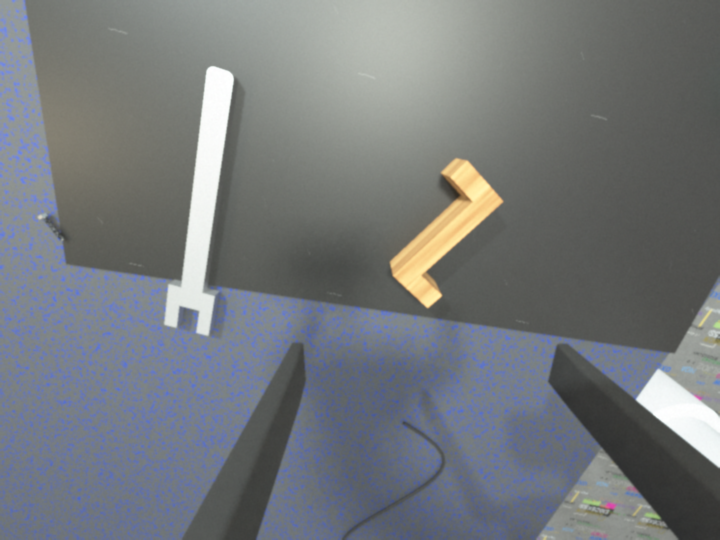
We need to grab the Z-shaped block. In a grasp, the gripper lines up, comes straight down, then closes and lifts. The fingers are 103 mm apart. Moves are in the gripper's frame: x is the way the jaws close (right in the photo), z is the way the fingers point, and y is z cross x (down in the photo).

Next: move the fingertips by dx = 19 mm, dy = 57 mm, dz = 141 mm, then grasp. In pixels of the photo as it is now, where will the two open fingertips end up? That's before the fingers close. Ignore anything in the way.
[357, 318] and [476, 318]

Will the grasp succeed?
No

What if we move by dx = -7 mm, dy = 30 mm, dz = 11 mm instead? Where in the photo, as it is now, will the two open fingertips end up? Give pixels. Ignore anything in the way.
[297, 401] and [513, 402]

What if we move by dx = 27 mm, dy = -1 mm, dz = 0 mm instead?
[369, 361] and [618, 362]

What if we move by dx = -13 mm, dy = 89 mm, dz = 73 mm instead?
[310, 405] and [455, 405]

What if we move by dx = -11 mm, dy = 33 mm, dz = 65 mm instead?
[307, 343] and [471, 344]

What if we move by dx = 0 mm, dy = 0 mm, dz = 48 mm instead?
[318, 309] and [507, 310]

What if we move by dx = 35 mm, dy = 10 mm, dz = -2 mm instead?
[388, 386] and [634, 388]

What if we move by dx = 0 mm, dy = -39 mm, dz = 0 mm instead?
[298, 275] and [572, 276]
